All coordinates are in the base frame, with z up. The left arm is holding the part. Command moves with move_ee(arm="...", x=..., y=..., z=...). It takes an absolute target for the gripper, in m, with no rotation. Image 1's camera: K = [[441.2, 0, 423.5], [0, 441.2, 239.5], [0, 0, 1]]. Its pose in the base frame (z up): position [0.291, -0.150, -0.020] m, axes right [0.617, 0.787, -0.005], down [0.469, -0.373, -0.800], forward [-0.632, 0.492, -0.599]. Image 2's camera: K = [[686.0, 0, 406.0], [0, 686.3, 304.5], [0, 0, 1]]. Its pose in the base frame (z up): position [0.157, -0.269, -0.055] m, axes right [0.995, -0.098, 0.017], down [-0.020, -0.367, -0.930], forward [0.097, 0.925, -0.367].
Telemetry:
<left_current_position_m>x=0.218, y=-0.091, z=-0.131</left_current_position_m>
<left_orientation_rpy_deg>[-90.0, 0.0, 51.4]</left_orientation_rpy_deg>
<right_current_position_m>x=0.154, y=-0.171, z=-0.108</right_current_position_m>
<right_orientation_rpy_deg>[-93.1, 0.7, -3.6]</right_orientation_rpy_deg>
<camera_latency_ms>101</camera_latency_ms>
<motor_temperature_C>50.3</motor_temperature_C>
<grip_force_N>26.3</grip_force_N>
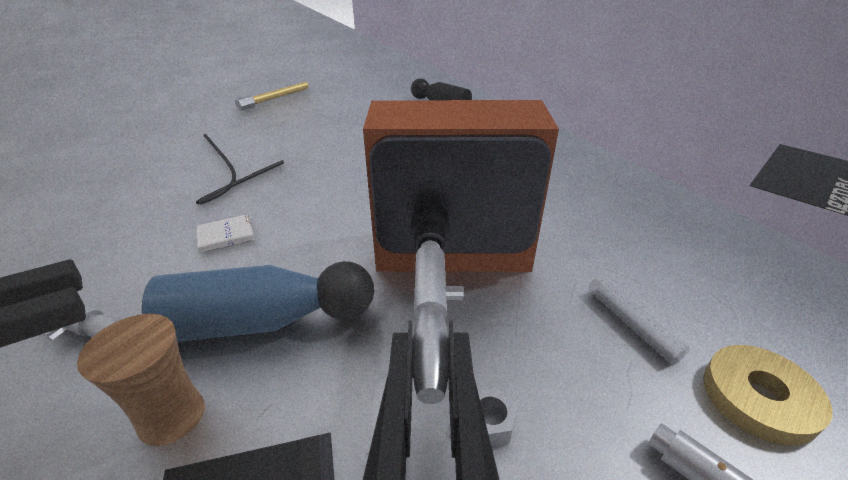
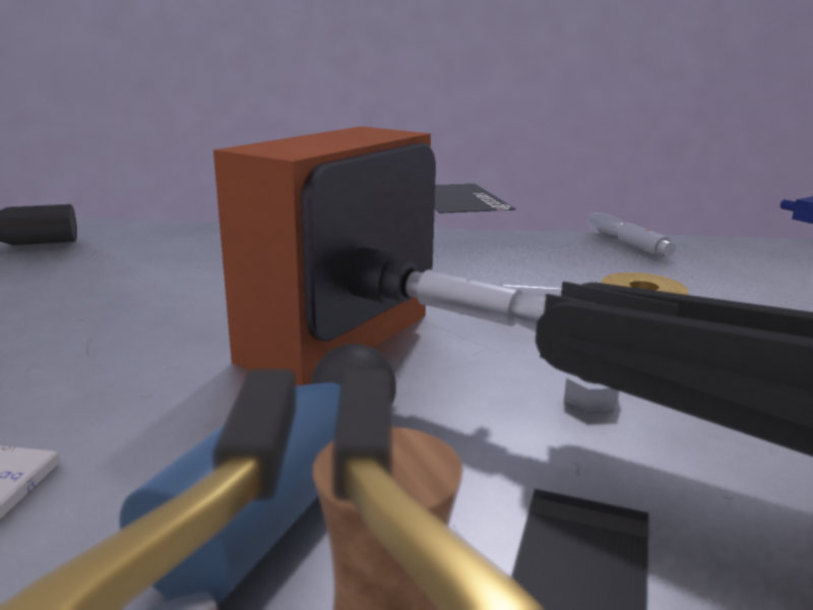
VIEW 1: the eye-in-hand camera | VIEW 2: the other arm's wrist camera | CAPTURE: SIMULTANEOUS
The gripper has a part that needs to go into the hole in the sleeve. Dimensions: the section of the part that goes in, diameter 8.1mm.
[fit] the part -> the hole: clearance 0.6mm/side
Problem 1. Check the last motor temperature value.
50.3 C
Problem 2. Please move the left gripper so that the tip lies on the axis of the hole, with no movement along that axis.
move_ee(arm="left", x=0.218, y=-0.091, z=-0.131)
